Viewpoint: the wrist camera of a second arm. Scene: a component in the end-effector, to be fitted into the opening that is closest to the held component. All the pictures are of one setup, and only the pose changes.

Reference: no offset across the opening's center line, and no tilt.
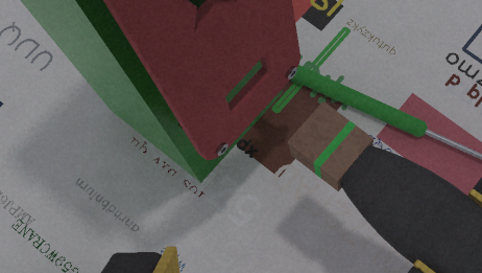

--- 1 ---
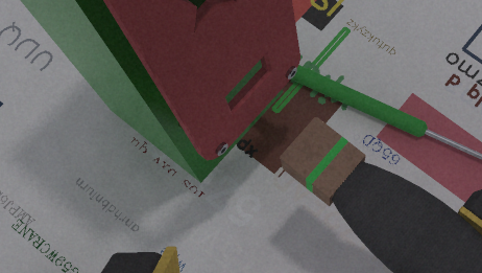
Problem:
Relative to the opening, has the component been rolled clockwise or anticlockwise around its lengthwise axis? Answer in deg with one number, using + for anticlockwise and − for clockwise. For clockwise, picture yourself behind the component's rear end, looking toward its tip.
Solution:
0

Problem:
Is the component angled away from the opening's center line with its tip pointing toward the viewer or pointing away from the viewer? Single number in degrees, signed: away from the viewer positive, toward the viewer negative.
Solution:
-3

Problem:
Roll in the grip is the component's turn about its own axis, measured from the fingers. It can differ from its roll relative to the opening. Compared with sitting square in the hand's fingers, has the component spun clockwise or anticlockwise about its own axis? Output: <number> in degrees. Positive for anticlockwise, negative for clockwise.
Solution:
0

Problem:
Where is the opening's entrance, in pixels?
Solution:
(249, 84)

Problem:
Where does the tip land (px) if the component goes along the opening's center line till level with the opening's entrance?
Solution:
(239, 96)

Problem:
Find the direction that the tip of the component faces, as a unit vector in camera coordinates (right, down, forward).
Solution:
[-0.78, -0.61, 0.13]

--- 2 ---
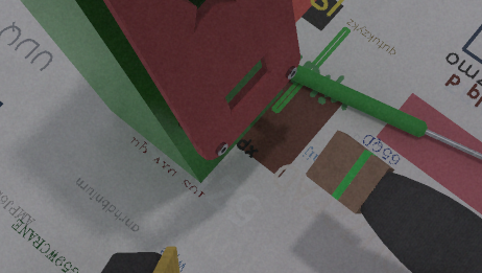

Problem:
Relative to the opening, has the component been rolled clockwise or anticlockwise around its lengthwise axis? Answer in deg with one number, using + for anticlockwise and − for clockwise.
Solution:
19

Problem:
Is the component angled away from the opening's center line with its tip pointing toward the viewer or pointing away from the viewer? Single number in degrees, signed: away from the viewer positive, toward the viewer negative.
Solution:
0

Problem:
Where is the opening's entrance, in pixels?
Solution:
(249, 84)

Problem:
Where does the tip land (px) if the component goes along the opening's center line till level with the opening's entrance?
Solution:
(246, 92)

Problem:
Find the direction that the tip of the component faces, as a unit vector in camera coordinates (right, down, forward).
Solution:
[-0.78, -0.59, 0.18]

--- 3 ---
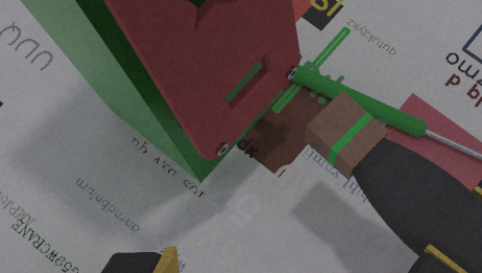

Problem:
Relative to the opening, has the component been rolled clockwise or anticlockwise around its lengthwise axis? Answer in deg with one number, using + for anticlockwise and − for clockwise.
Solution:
-7

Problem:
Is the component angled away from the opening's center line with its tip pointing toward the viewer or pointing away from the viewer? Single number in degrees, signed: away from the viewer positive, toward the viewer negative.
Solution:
-3

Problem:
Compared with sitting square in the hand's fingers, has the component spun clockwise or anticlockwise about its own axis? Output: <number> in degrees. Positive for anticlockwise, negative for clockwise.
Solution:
9

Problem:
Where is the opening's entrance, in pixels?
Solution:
(249, 84)

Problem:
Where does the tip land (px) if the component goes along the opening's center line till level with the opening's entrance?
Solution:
(266, 73)

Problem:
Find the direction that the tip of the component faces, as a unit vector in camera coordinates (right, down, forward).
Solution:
[-0.74, -0.66, 0.12]

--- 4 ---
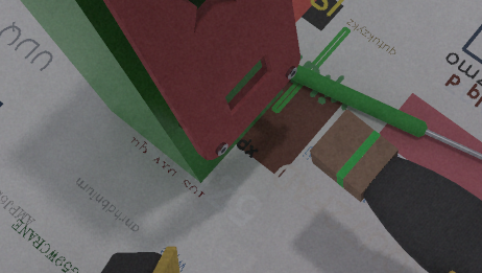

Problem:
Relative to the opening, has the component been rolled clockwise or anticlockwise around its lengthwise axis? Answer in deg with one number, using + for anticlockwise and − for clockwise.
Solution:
2

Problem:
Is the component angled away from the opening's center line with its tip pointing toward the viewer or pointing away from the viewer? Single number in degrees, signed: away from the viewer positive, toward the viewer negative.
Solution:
-2

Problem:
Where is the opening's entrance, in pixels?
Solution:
(249, 84)

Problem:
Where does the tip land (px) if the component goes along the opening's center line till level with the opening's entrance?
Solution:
(247, 73)

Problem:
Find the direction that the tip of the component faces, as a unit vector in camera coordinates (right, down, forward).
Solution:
[-0.77, -0.62, 0.15]

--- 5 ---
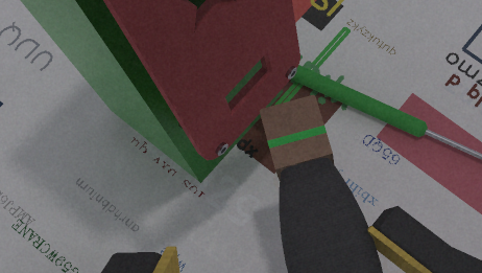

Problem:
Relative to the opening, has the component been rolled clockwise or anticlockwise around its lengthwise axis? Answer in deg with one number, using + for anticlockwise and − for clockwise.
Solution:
0

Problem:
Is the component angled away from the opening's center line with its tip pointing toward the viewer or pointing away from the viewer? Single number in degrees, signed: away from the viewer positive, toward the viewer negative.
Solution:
12

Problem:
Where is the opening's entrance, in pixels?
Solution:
(249, 84)

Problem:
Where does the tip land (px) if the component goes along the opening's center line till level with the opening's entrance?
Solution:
(245, 76)

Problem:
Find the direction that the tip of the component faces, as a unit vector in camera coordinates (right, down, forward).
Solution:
[-0.29, -0.90, 0.32]

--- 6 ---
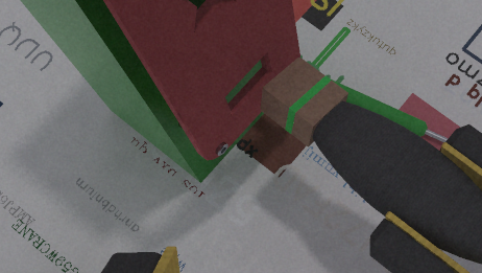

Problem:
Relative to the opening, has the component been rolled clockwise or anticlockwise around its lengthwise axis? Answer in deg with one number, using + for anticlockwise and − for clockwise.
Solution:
-17

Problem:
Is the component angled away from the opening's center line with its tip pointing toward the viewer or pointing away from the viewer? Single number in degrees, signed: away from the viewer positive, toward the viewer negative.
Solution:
0

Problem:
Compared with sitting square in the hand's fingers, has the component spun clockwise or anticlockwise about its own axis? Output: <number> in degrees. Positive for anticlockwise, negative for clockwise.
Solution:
-17

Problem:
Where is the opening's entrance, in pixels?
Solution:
(249, 84)

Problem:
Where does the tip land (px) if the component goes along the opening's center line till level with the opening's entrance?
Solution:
(256, 66)

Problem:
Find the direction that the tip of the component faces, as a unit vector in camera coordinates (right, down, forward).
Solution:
[-0.78, -0.59, 0.18]
